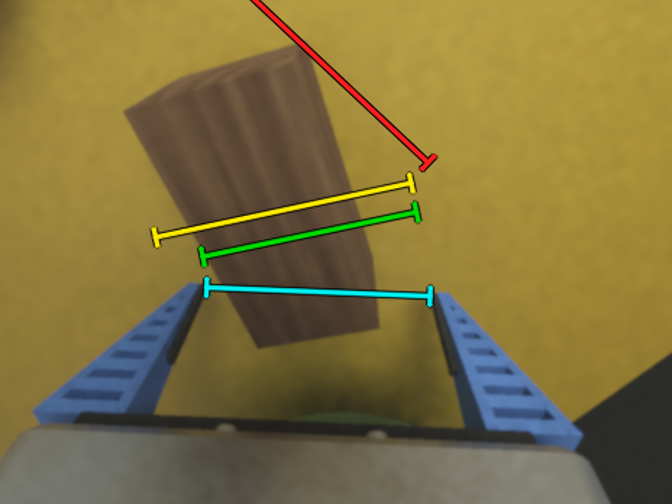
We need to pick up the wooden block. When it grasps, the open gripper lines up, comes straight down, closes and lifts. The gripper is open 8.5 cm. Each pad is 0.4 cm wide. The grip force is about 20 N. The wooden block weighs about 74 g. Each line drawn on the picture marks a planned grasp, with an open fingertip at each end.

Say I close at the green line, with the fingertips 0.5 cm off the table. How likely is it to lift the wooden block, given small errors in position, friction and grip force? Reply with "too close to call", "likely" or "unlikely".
likely
